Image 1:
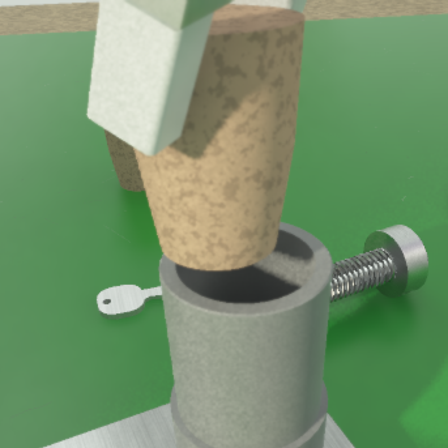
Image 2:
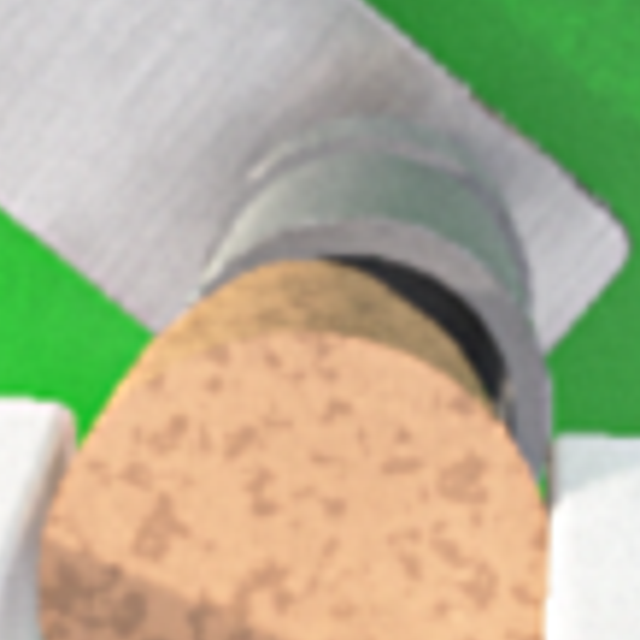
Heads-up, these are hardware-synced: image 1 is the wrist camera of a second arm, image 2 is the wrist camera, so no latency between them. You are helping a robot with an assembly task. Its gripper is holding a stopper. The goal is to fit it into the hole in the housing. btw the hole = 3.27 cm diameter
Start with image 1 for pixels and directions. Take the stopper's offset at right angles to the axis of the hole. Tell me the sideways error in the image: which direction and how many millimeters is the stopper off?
Left, 5.9 mm

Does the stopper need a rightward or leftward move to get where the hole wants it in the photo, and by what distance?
Rightward, 5.9 mm

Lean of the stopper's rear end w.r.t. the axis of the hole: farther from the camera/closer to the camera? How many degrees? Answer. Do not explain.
Farther, 4°

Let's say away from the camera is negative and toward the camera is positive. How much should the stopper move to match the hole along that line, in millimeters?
-2.0 mm

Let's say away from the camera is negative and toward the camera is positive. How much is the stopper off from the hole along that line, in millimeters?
+2.0 mm

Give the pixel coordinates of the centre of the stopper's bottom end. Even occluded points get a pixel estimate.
(218, 240)

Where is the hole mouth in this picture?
(245, 260)

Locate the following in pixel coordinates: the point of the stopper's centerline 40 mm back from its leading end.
(210, 45)

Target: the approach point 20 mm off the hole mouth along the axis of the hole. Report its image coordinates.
(243, 181)

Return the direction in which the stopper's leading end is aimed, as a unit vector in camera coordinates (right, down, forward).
[0.02, 0.82, 0.58]

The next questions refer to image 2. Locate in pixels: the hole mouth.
(353, 413)

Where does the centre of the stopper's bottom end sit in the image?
(304, 392)

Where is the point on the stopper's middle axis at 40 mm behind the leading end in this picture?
(299, 560)

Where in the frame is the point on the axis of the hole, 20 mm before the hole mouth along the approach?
(345, 487)

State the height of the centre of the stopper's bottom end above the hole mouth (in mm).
6.9 mm

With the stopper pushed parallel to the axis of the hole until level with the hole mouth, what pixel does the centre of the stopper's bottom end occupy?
(309, 371)

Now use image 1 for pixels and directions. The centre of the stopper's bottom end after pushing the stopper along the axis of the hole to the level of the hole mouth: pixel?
(220, 266)

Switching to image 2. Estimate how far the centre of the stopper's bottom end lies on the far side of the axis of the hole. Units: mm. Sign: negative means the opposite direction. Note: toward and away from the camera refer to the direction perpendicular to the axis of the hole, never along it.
-3.6

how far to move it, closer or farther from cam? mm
farther, 3.6 mm
